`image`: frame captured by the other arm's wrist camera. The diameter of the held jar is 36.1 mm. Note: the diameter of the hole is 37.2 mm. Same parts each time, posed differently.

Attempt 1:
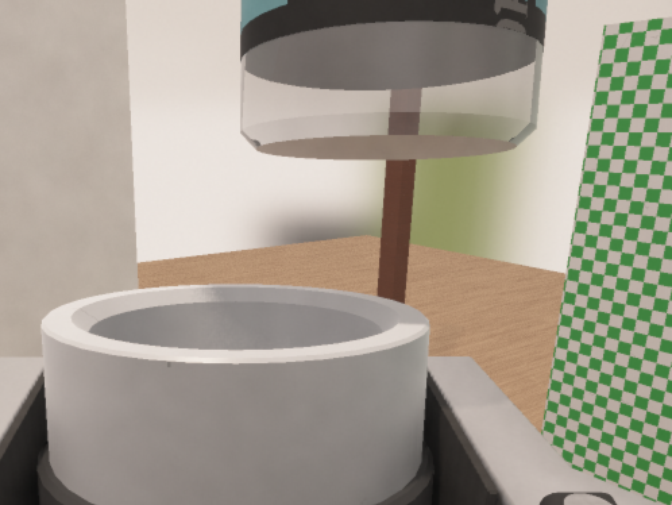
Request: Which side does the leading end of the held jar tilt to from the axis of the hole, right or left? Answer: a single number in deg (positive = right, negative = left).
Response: -0.2
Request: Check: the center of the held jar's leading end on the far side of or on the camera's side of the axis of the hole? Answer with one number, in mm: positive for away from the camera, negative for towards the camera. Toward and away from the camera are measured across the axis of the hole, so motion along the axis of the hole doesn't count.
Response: +5.6
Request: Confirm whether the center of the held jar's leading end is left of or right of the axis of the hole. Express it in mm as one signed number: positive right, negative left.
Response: +18.0
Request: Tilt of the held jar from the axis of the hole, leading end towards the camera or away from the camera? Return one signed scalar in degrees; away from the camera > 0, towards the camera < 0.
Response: -2.2
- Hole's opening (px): (235, 310)
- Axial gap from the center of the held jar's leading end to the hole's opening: 20.3 mm

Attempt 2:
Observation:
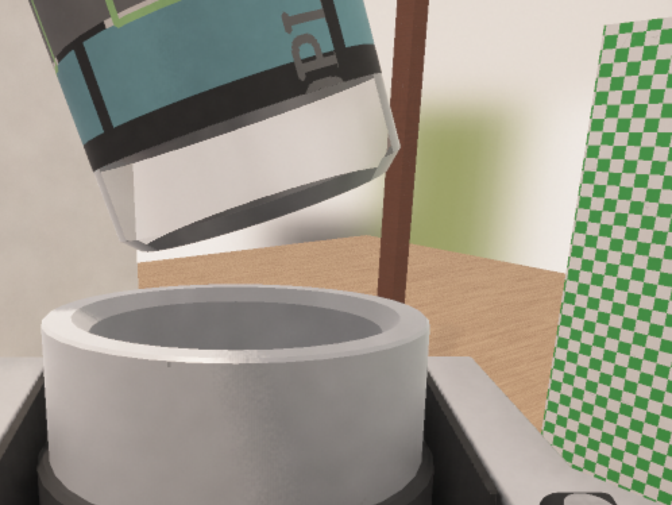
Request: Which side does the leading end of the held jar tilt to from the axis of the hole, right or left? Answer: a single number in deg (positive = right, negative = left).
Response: +18.3
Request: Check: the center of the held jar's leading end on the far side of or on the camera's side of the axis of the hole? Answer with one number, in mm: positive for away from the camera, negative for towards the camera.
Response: +0.9
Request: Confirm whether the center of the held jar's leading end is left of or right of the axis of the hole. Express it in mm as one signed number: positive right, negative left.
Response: +3.2
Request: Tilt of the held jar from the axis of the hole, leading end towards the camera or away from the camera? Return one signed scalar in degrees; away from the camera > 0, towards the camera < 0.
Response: +3.4
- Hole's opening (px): (235, 310)
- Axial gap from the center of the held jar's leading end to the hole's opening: 13.0 mm

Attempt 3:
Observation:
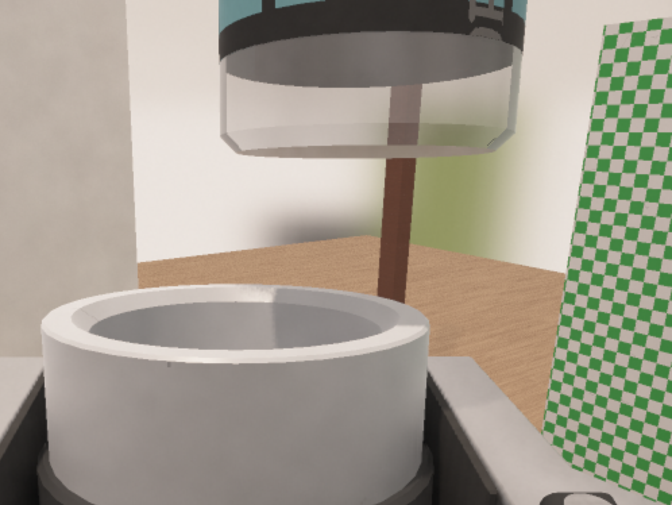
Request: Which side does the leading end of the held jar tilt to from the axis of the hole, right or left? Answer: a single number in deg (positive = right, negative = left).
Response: 0.0
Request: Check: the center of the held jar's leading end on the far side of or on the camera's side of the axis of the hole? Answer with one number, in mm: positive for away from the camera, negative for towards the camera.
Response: +4.8
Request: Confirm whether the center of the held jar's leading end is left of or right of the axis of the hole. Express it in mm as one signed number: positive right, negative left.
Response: +15.6
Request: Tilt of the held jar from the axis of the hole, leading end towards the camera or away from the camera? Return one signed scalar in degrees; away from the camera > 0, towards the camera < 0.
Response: 0.0
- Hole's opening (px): (235, 310)
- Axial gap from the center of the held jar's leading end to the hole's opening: 19.9 mm

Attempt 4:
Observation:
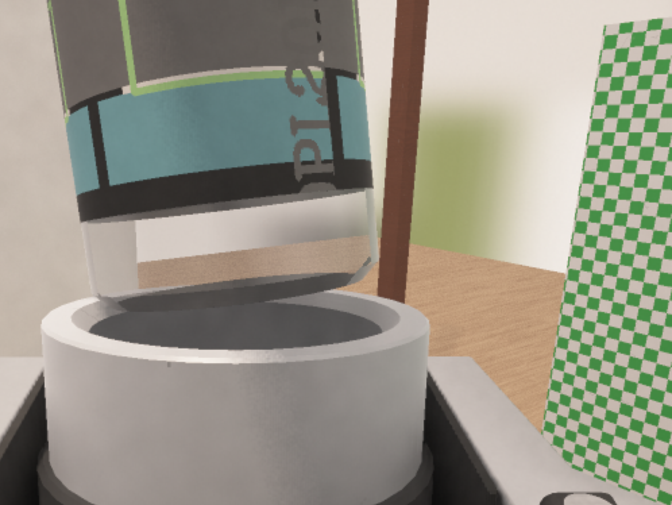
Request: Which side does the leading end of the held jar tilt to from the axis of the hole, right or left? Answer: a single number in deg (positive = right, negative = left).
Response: +6.7
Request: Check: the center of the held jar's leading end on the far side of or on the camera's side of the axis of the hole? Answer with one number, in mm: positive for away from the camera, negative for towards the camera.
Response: 0.0
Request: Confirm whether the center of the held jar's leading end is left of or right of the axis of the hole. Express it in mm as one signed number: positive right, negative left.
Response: +0.1
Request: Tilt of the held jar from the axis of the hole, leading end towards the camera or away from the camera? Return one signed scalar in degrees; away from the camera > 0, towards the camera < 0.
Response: -3.2
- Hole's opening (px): (235, 310)
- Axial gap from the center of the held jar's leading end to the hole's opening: 2.7 mm

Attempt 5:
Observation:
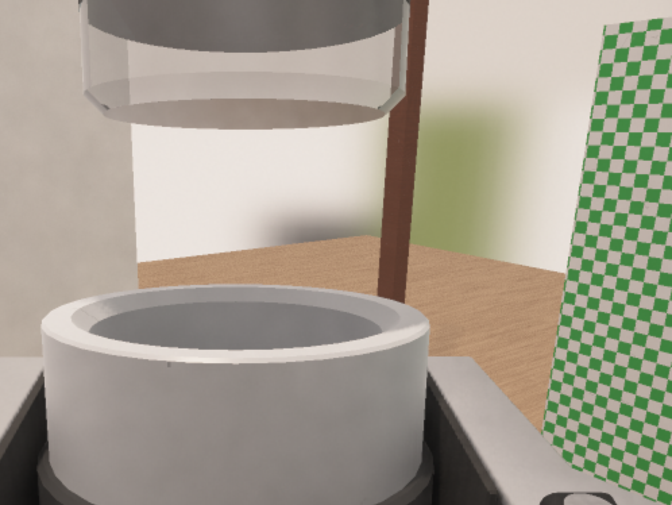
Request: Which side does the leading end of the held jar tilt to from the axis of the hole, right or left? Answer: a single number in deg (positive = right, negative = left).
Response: 0.0
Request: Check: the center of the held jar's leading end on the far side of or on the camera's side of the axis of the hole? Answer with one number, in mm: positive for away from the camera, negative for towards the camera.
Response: -3.6
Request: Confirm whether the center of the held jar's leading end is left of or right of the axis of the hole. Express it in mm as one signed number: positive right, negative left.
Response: +1.0
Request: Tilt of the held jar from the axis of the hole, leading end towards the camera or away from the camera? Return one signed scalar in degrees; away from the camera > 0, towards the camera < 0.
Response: 0.0
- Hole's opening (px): (235, 310)
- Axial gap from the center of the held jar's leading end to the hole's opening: 23.5 mm

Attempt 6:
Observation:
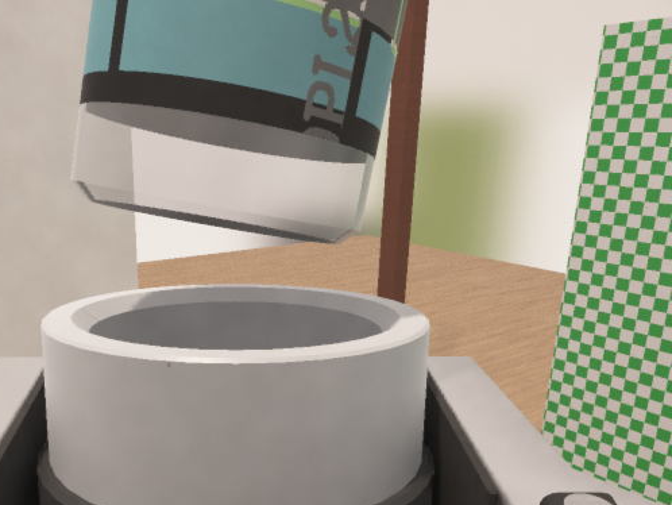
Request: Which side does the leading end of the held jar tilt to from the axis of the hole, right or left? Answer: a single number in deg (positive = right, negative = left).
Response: -9.8
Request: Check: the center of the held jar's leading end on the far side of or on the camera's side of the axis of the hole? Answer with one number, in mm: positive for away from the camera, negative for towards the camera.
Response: +1.0
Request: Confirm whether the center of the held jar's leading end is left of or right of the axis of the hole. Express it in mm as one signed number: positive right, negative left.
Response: -2.6
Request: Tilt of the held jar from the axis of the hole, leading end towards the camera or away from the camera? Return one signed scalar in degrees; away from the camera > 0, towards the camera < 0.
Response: -1.1
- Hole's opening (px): (235, 310)
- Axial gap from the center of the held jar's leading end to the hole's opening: 11.4 mm

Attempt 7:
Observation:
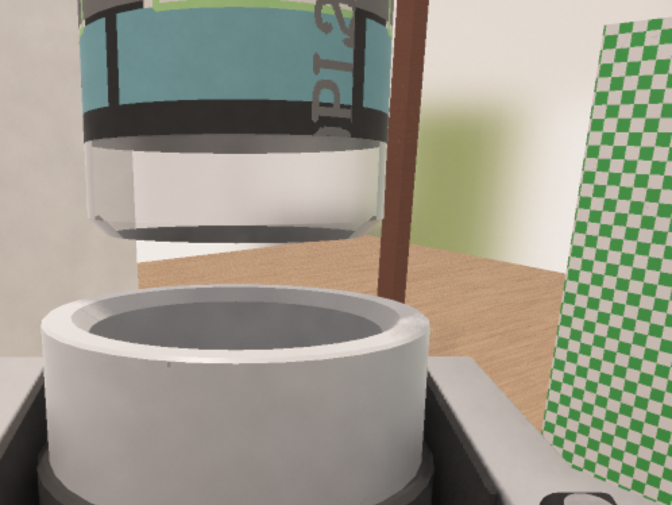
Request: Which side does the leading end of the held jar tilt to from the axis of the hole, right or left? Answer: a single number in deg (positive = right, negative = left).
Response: 0.0
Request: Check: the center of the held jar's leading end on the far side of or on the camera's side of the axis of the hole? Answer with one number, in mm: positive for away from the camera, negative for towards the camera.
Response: 0.0
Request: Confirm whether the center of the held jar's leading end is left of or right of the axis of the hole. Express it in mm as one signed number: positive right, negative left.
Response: 0.0
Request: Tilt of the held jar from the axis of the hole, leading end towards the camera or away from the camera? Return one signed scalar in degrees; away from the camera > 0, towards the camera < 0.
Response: 0.0
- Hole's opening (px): (235, 310)
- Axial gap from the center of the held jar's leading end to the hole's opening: 10.0 mm

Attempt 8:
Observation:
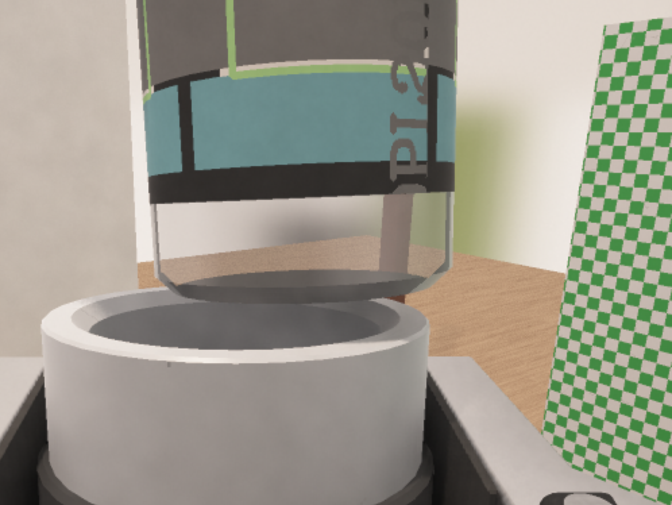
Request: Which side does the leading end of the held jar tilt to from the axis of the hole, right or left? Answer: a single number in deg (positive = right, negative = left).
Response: +2.5
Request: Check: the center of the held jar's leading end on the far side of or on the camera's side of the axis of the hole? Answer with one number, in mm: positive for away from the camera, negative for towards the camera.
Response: -1.1
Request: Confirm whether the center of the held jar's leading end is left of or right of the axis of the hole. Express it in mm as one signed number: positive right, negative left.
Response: +8.2
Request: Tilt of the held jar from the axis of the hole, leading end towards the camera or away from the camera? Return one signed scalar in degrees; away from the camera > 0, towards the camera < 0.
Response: -1.1
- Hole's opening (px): (235, 310)
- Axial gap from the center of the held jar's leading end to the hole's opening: 3.8 mm
